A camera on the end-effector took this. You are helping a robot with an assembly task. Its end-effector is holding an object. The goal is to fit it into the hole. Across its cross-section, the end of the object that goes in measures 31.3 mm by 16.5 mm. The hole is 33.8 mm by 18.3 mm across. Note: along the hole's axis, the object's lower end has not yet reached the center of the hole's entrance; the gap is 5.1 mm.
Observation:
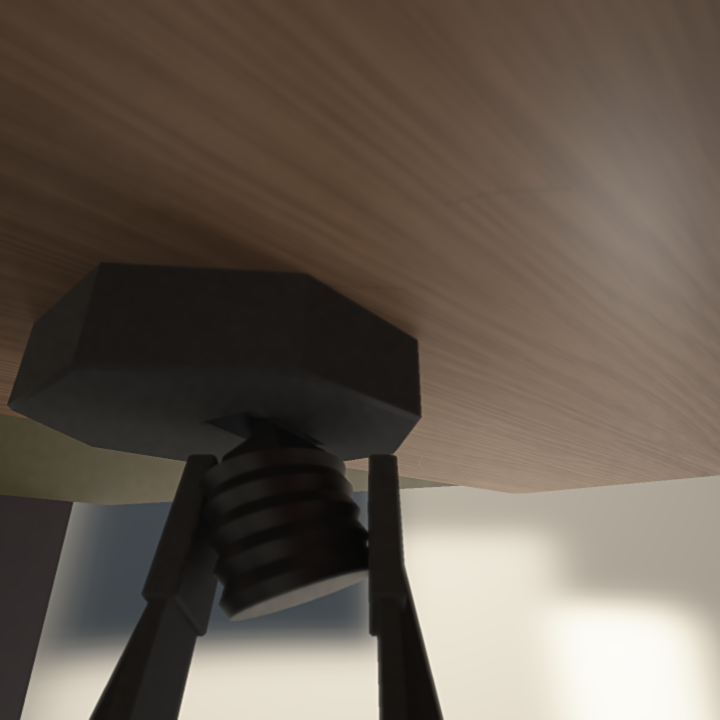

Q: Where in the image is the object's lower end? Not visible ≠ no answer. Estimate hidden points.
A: (273, 450)

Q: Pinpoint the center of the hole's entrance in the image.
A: (261, 432)

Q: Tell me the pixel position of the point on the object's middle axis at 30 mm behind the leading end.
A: (309, 586)

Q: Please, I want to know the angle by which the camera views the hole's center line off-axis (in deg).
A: 76 deg

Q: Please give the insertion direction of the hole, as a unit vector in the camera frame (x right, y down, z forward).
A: [0.01, -0.92, 0.39]

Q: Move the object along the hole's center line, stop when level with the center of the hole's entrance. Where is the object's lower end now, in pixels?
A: (275, 429)

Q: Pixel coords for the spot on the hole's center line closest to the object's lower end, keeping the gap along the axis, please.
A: (259, 453)

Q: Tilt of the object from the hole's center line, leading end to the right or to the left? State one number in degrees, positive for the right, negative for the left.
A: -18

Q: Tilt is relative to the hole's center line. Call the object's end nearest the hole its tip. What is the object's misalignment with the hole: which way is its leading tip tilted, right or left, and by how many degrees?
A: Left, 18 degrees

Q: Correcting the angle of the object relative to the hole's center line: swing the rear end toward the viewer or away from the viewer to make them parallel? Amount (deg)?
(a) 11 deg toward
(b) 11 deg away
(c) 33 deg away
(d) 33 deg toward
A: b

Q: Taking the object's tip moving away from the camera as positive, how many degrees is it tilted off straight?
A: 11°

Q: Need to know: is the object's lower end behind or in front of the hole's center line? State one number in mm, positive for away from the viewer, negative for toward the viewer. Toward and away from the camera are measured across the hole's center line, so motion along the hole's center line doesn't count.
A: -3.7

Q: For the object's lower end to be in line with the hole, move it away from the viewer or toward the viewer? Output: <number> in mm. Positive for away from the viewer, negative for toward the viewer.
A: 3.7
